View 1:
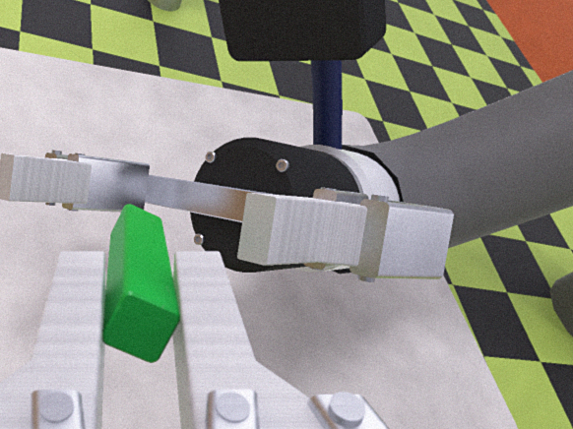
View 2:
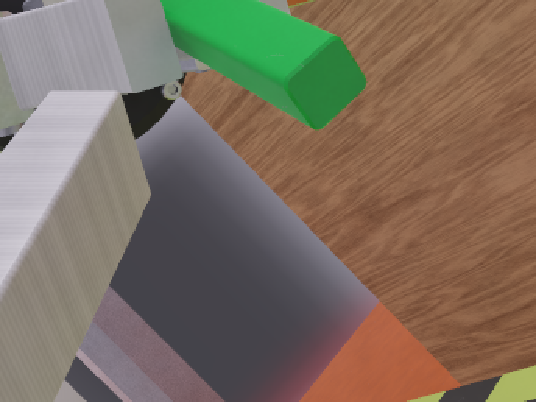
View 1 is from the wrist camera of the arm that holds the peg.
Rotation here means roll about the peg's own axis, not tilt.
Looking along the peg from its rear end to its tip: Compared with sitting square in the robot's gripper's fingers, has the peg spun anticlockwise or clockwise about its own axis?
Clockwise

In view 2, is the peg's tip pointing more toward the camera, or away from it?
Toward

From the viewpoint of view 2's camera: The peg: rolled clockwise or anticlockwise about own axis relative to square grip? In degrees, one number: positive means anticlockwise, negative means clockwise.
25

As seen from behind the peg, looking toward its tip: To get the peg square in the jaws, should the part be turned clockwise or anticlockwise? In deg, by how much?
Anticlockwise, 25°
